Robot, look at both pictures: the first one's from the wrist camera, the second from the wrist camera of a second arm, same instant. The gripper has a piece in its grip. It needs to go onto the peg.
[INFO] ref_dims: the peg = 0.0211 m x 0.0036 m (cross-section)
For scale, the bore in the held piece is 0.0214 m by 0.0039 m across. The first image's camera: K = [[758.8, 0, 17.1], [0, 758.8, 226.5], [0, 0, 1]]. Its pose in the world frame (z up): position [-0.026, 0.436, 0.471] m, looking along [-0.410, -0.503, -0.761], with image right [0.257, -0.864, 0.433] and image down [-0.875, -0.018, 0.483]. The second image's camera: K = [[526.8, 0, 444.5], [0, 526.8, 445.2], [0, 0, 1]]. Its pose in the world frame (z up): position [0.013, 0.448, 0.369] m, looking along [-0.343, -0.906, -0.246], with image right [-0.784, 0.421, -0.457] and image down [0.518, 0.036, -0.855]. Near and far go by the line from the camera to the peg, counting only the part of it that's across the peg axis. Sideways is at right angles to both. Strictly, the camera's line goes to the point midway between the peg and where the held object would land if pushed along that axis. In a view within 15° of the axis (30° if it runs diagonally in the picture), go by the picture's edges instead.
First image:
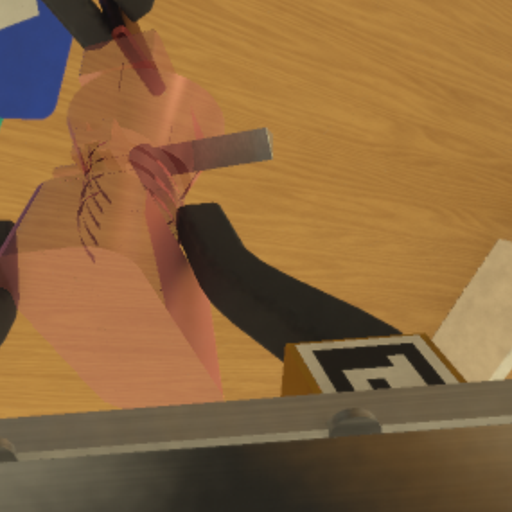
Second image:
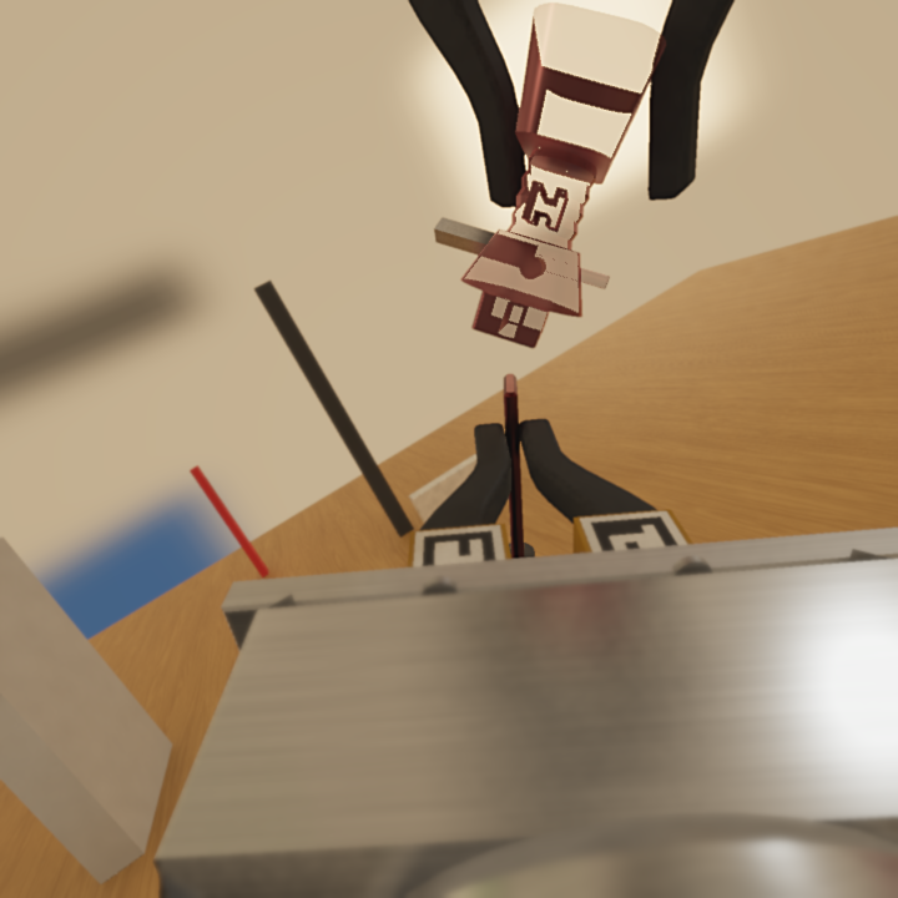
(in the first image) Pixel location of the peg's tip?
x=140, y=64
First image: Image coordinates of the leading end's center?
x=148, y=96
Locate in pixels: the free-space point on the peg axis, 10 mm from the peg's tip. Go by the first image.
x=151, y=91
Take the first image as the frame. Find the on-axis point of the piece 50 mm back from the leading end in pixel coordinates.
x=119, y=317
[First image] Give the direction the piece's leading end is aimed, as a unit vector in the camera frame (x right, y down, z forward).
[0.19, -0.82, 0.55]
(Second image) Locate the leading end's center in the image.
x=510, y=330
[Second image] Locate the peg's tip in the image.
x=510, y=382
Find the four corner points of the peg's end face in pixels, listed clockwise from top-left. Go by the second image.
x=506, y=373, x=513, y=373, x=514, y=391, x=506, y=392
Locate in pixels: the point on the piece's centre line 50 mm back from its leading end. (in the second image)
x=585, y=96
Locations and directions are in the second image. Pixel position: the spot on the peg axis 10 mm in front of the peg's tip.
x=508, y=343
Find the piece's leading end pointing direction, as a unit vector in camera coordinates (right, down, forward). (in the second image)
[-0.26, 0.89, 0.38]
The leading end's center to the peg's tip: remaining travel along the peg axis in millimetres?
13 mm
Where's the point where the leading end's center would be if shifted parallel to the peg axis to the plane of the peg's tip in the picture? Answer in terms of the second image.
x=513, y=384
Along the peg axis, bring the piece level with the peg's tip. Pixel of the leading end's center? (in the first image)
x=133, y=60
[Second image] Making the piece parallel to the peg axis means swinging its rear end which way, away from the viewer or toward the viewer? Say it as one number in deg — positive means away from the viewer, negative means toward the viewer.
0
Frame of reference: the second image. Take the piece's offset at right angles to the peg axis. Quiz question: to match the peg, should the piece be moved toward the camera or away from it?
Away from it
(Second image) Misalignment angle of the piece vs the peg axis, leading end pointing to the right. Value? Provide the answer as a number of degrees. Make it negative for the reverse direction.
-21
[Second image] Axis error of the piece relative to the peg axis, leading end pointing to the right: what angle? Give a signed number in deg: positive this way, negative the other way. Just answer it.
-21
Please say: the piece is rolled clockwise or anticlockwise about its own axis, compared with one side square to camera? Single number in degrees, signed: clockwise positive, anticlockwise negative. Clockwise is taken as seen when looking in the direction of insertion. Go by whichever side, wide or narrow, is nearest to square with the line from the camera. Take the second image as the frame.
4
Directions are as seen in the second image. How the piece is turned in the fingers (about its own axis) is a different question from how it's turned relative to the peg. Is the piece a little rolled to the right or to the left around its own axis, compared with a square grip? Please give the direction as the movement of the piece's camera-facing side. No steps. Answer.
right
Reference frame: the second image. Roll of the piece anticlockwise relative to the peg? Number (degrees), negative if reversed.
-7
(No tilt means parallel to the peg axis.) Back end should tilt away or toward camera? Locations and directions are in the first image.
toward
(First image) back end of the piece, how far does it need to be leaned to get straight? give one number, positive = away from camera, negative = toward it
-4°
